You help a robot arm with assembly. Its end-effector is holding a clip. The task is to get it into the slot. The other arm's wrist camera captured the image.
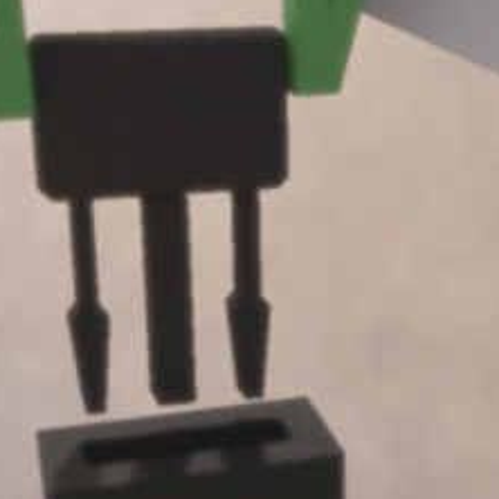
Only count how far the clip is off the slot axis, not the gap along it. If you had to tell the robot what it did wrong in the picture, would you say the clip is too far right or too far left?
I'd say it's too far left.
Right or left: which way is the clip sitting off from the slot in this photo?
left
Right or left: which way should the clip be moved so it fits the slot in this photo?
right
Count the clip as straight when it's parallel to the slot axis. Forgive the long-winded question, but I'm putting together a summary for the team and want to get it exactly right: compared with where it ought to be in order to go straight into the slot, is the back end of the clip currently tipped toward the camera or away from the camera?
Away
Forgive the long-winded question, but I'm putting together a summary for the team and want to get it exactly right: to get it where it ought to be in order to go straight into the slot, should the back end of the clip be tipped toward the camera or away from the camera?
Toward
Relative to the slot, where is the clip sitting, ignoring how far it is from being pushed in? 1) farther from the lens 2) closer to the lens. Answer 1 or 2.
1
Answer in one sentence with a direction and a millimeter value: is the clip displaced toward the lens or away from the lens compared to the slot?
It is displaced 3.6 mm away from the lens.
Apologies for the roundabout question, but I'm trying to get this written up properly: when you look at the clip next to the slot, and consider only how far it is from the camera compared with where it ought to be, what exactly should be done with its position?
Move it closer to the camera
